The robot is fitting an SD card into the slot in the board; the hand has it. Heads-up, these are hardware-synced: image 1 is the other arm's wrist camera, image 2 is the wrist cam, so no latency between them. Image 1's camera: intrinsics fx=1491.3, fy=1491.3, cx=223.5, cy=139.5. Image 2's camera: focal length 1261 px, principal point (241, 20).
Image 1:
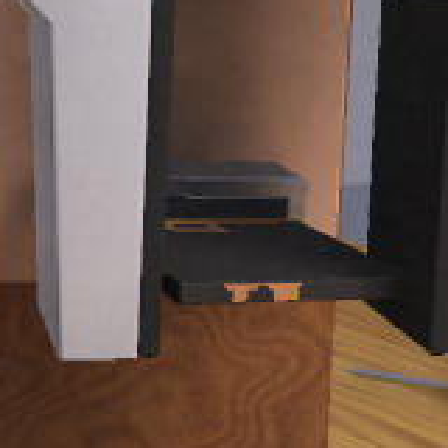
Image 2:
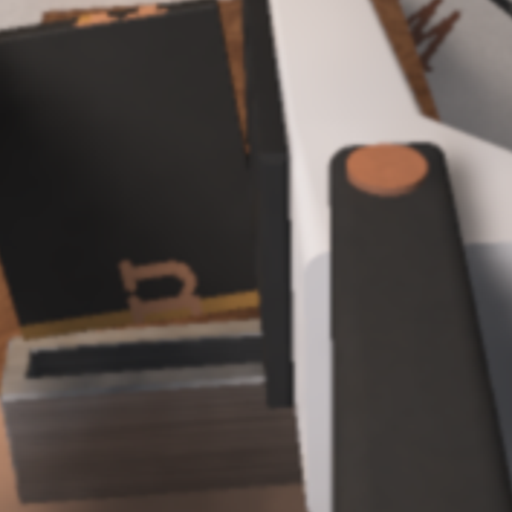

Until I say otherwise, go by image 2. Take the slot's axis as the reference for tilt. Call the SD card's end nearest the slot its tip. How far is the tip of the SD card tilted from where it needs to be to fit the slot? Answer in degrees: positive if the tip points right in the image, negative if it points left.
+6°

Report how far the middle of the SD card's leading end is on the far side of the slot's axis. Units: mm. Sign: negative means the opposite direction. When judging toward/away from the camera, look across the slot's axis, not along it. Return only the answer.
+1.2

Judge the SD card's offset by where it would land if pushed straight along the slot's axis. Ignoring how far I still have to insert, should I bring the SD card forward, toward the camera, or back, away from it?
I should bring it forward.
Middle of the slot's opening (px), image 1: (181, 213)
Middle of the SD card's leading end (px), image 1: (196, 228)
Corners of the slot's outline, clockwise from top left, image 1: (72, 195), (288, 198), (286, 230), (71, 229)
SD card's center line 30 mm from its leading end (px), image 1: (292, 286)
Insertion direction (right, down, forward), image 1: [-0.23, -0.13, 0.97]
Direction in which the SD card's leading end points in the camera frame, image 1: [-0.32, -0.13, 0.94]
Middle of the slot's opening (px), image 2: (163, 353)
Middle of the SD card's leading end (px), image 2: (148, 316)
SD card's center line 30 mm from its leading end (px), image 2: (81, 42)
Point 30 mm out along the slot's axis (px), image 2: (133, 82)
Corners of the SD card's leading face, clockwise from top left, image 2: (26, 328), (272, 290), (273, 305), (24, 342)
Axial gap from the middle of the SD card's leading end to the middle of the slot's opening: 3.7 mm
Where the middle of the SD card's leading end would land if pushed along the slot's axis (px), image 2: (152, 346)
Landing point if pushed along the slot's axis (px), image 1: (190, 222)
